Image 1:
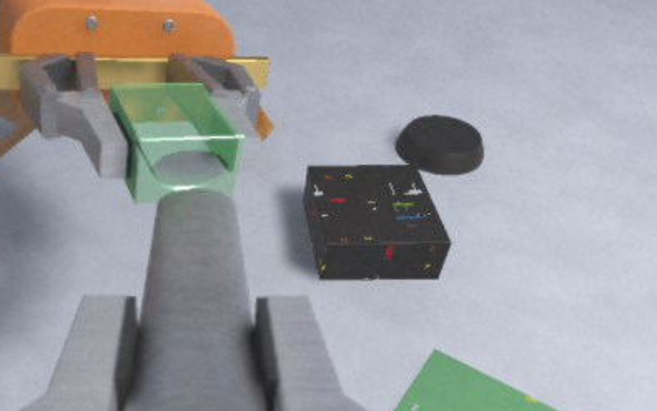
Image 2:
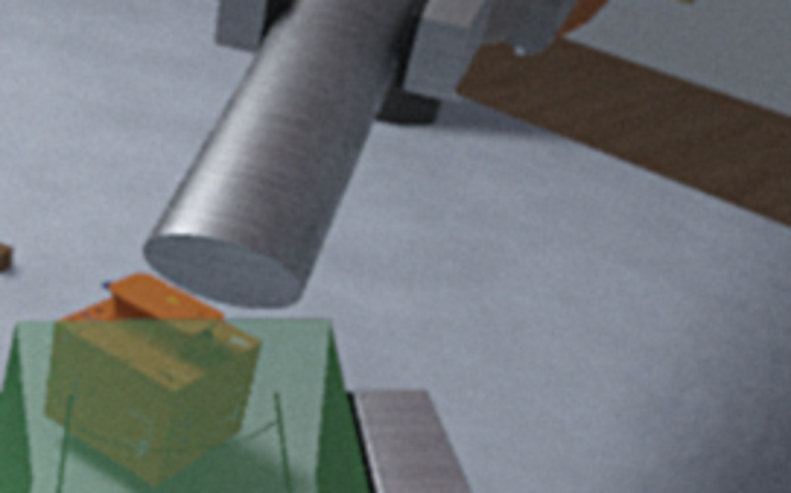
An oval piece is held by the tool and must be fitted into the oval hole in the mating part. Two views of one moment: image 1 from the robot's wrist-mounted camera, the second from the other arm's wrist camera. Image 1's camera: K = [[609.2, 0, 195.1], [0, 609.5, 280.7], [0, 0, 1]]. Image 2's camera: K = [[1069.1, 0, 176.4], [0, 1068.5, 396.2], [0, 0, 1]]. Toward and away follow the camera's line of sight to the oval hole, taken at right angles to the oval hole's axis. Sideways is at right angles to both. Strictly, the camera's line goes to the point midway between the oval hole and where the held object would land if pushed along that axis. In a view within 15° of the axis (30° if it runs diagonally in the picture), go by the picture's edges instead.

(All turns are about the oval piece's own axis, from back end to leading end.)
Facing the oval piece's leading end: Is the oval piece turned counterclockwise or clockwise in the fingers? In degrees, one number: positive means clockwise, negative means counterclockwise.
-0.4

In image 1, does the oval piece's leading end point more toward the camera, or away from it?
Away

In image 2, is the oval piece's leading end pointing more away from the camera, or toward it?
Toward

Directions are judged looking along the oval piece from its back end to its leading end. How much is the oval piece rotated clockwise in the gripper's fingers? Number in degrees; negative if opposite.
+0.4
